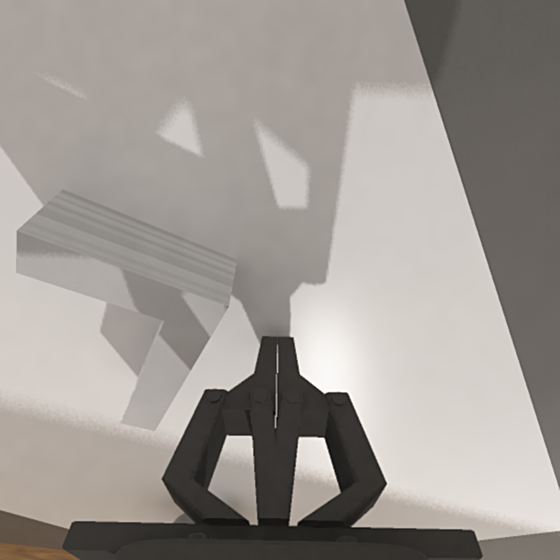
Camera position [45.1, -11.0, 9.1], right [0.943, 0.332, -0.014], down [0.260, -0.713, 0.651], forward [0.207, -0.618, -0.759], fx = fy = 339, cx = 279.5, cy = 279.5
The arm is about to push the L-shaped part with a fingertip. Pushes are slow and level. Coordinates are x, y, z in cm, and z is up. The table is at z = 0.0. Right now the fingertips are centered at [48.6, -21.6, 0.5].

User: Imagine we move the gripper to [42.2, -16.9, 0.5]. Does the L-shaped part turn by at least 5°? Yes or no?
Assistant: Yes
